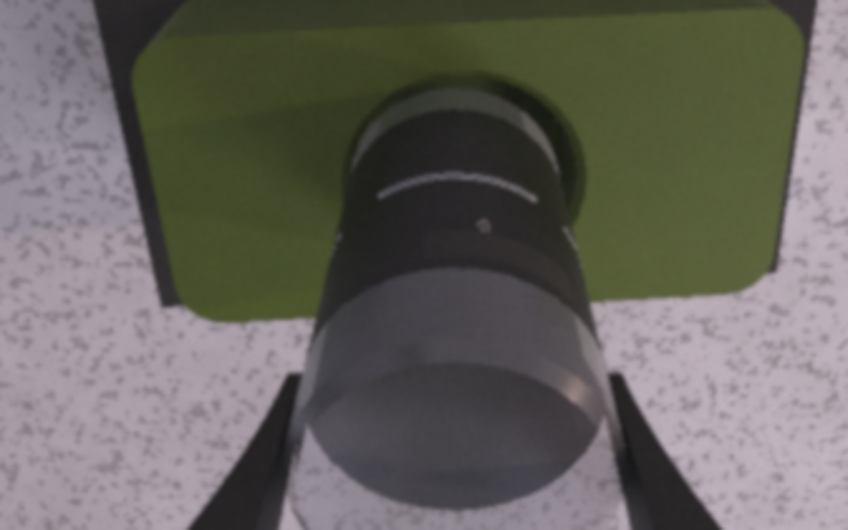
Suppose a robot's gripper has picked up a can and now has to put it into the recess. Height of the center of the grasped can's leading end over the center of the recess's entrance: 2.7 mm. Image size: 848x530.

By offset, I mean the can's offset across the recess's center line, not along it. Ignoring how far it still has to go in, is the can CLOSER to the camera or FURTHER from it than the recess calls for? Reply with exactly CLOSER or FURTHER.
CLOSER
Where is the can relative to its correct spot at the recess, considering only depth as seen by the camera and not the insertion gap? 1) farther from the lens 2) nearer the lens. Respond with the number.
2
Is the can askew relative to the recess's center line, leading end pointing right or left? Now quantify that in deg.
3° right
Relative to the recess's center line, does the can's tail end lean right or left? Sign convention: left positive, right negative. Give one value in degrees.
3
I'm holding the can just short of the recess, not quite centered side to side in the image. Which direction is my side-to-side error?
Leftward.
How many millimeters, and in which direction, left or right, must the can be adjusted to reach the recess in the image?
2.2 mm, right
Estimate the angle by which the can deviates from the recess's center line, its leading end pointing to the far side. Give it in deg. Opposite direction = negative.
1
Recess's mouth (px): [464, 186]
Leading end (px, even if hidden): [454, 181]
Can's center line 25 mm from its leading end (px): [454, 237]
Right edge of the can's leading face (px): [547, 173]
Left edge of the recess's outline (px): [352, 199]
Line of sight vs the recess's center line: 27°
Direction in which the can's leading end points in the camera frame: [0.00, -0.44, 0.90]
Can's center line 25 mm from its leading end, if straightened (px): [460, 239]
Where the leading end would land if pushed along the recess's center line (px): [454, 176]
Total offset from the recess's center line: 3.5 mm
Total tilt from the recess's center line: 3°
